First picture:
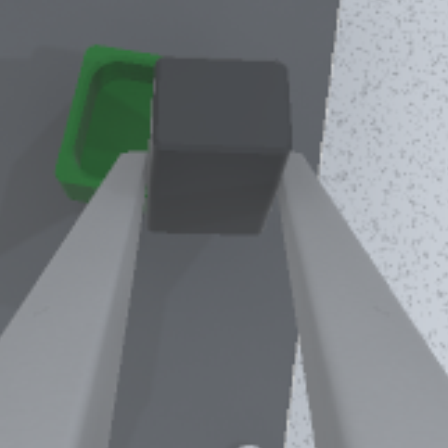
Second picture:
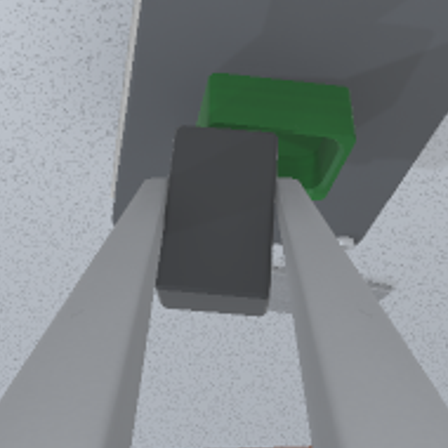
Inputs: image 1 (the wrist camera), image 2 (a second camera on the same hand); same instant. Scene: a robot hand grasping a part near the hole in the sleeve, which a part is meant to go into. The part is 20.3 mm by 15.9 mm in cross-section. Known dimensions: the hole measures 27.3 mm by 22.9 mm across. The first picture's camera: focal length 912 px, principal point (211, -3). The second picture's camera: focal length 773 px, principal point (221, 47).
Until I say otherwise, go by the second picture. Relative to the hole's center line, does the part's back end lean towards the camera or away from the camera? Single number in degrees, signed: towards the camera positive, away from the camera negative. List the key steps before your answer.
If it were straight, the part would be seen about 56° from end-on
It's seen about 66° from end-on
Its back end leans 66 - 56 = 10° away from the camera, so its tip points towards the camera
=> -10
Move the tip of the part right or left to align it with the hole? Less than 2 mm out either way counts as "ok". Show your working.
Tip at (227, 143), hole at (270, 164)
Gap along the axis ≈ 3.8 mm
Pushed straight in, it lands at (227, 128)
Its miss has a component of 42.5 px left
Scale that way ≈ 4.71 px/mm
Offset = 42.5 / 4.71 = 9.0 mm
=> Right
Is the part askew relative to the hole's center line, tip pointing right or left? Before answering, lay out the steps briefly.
Tip at (227, 143)
30 mm back along its center line: (213, 294)
If it were straight, that would be at (227, 286)
The difference has a component of 15.8 px left
At about 5.55 px/mm, that's 15.8 / 5.55 = 2.8 mm
Its back end leans asin(2.8 / 30) = 5° that way, so its tip points right
=> Right
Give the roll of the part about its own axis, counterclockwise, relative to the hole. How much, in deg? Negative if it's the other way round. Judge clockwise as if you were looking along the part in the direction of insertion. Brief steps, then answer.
Across its tip, its midline runs from (180, 140) to (273, 147)
Matched to the hole, that would run from (181, 137) to (272, 150)
So it's rolled about 10° counterclockwise
=> 10
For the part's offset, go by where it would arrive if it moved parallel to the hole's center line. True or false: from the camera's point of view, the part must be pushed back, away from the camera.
True
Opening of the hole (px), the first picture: (153, 123)
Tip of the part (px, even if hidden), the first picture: (205, 192)
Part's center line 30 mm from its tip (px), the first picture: (221, 106)
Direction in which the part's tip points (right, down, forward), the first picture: [-0.09, 0.59, 0.80]
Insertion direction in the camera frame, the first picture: [0.00, 0.45, 0.89]
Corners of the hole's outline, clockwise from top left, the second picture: (218, 128), (345, 141), (317, 195), (201, 185)
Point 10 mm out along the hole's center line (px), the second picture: (272, 205)
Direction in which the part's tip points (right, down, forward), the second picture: [0.09, -0.86, 0.51]
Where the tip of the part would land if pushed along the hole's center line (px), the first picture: (205, 197)
